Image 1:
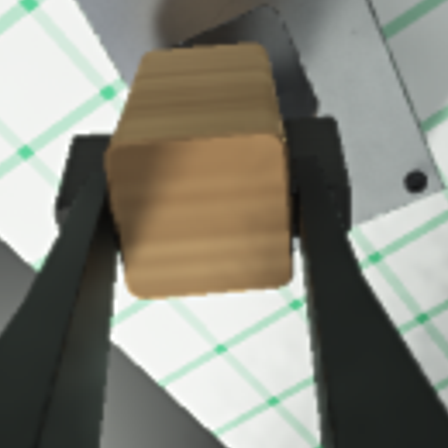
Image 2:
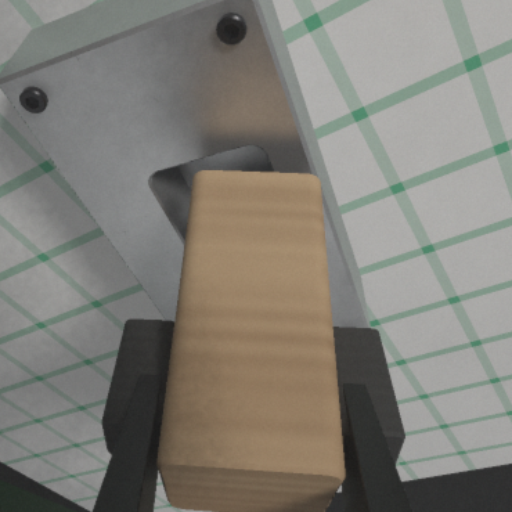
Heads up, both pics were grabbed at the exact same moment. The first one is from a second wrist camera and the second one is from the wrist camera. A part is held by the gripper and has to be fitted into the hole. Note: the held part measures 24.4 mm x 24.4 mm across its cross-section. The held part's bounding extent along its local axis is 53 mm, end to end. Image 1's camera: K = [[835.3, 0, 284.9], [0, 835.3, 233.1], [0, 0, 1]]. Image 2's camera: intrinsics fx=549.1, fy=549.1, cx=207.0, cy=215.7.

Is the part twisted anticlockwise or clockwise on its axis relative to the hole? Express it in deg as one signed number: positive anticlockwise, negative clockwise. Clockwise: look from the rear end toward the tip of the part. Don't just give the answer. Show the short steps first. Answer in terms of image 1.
Across its tip, its midline runs from [149, 113] to [268, 103]
Matched to the hole, that would run from [156, 133] to [263, 82]
So it's rolled about 21° clockwise
Answer: -21
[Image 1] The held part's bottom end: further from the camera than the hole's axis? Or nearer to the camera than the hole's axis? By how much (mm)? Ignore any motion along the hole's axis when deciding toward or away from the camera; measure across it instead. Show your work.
Image 1: tip at [209, 108], hole at [241, 85]
Image 2: tip at [254, 212], hole at [223, 204]
Let g be the gap along the axis, d the offset away from image 1's camera, and s the offset to the right in image 1
s ≈ -6.3 mm
In image 1 it looks 4.0 mm out along the axis: 0.38 g + 0.92 d + 0.05 s = 4.0
In image 2 it looks 1.1 mm out along the axis: 0.66 g - 0.75 d - 0.03 s = 1.1
Solving: g = 4.6 mm, d = 2.8 mm
Answer: 2.8 mm further
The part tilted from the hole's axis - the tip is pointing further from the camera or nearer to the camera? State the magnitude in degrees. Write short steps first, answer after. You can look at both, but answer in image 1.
If it were straight, the part would be seen about 24° from end-on
It's seen about 17° from end-on
Its rear end leans 24 - 17 = 7° nearer to the camera, so its tip points further from the camera
Answer: 7 degrees further
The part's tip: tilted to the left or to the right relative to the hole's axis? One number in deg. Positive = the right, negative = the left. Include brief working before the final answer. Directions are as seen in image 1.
Tip at [209, 108]
50 mm back along its center line: [203, 210]
If it were straight, that would be at [205, 249]
The difference has a component of 0.2 px to the left
At about 7.03 px/mm, that's 0.2 / 7.03 = 0.0 mm
Its rear end leans asin(0.0 / 50) = 0° that way
Answer: 0
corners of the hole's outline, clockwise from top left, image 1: [154, 57], [271, 2], [323, 112], [213, 161]
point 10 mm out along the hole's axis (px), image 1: [242, 106]
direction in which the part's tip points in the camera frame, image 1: [-0.07, -0.43, 0.90]
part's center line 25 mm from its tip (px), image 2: [251, 319]
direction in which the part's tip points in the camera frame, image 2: [0.07, -0.76, 0.65]
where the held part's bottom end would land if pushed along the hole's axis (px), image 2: [254, 197]
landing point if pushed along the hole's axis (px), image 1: [209, 98]
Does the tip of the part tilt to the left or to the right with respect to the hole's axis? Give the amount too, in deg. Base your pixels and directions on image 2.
1 degree right
